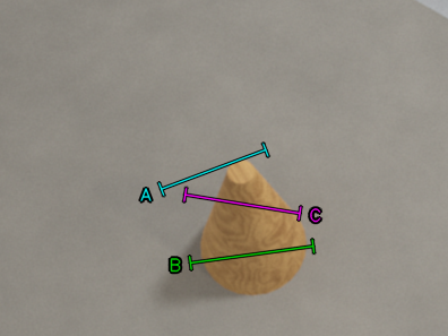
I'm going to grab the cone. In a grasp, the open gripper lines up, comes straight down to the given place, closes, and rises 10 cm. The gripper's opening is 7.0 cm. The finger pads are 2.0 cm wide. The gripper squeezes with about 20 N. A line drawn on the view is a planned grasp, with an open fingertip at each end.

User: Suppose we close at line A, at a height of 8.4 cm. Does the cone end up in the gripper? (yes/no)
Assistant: no
